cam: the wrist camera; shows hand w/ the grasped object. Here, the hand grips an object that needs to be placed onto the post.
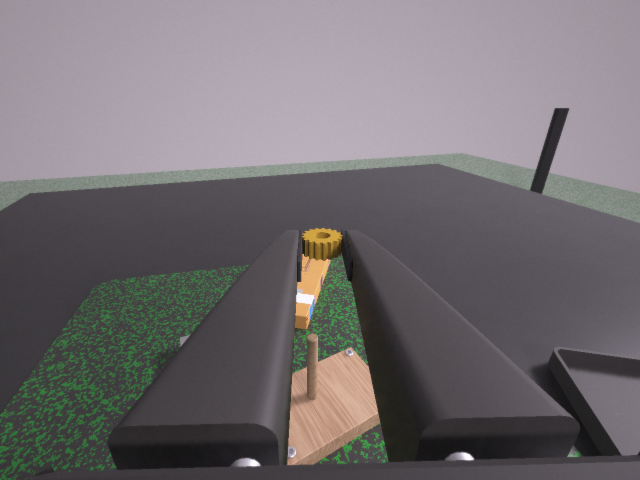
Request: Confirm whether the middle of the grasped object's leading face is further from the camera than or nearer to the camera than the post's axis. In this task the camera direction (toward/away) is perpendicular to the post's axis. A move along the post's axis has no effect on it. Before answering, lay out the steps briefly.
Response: Lower end at [321, 251], post at [312, 337]
Gap along the axis ≈ 53.7 mm
Pushed straight on, it lands at [320, 329]
Its miss has a component of 8.0 px further from the camera
Scale that way ≈ 1.17 px/mm
Offset = 8.0 / 1.17 = 6.8 mm
Final answer: Further
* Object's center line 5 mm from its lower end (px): [321, 243]
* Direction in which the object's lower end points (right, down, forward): [-0.01, 0.92, 0.38]
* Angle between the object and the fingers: 90°
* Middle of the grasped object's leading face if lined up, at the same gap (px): [312, 257]
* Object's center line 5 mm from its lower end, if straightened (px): [321, 243]
